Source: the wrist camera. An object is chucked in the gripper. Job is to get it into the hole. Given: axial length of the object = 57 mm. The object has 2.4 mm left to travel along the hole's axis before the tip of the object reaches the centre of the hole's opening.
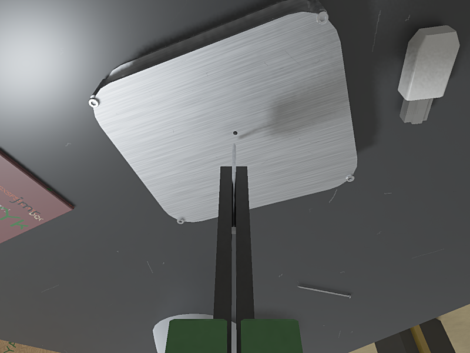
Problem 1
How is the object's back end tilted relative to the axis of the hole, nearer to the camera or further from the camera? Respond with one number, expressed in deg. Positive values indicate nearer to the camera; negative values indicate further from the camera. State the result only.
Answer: 0.2
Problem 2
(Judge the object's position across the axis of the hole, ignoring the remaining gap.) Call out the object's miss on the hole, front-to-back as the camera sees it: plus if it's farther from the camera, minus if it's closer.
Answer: +4 mm
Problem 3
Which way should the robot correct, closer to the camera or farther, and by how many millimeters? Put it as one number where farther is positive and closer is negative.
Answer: -4 mm
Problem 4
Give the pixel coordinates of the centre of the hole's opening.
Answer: (235, 133)
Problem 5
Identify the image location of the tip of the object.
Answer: (234, 143)
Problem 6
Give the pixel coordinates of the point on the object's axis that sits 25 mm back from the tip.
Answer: (234, 175)
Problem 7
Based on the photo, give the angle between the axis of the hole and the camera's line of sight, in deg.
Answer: 34.1
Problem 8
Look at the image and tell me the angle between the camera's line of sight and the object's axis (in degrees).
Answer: 35.6
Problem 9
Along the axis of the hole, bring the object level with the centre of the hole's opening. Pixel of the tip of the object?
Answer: (234, 140)
